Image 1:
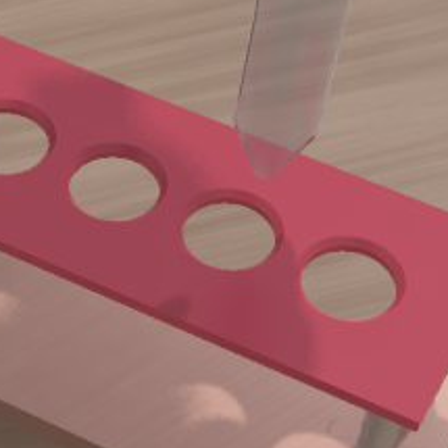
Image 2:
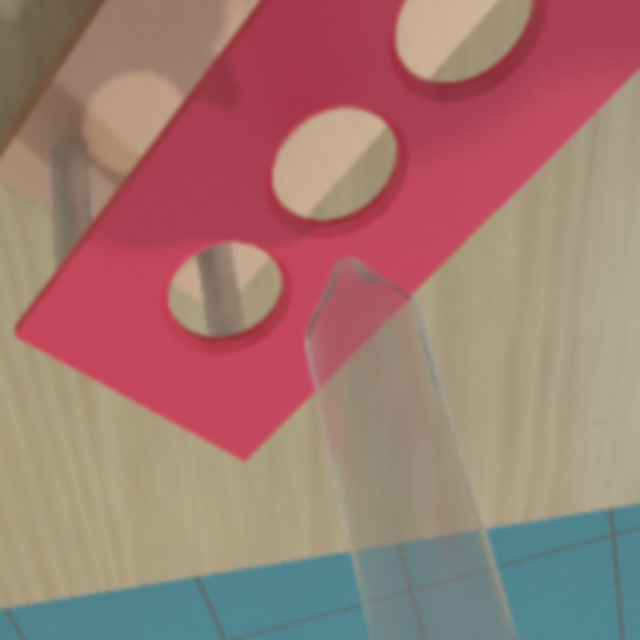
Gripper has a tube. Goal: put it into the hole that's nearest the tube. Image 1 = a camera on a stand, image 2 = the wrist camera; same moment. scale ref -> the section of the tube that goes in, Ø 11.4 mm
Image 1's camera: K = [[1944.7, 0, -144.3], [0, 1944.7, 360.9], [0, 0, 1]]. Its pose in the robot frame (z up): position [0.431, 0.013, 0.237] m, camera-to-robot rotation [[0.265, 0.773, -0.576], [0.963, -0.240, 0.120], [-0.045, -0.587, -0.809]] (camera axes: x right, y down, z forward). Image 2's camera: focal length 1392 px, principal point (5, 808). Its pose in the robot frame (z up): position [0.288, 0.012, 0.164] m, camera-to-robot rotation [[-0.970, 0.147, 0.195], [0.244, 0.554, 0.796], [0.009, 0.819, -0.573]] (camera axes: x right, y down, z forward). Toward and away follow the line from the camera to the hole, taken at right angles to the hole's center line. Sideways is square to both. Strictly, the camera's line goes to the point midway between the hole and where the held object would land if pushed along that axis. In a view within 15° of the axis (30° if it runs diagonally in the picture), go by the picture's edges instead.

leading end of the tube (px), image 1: (265, 172)
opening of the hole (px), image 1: (229, 228)
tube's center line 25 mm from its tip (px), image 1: (294, 37)
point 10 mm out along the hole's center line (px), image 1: (237, 181)
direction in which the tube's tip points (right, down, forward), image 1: [0.02, 0.60, 0.80]
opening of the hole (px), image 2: (336, 174)
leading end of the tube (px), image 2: (346, 269)
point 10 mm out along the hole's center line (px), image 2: (350, 228)
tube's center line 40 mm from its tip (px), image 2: (419, 551)
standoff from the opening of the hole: 0.012 m
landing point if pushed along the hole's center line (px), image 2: (330, 204)
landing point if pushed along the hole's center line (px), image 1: (254, 227)
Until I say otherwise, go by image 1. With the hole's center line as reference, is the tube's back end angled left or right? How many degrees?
right, 1°
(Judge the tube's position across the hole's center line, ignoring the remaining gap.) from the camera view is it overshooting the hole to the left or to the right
to the right
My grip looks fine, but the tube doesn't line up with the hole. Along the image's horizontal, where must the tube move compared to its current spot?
To the left of it.
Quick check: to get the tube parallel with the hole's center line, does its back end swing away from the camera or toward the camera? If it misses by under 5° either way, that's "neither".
neither
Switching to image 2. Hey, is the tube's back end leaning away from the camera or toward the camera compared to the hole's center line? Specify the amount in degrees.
away, 2°
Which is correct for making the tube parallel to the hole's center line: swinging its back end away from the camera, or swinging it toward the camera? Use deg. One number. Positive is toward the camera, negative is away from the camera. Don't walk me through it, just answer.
2
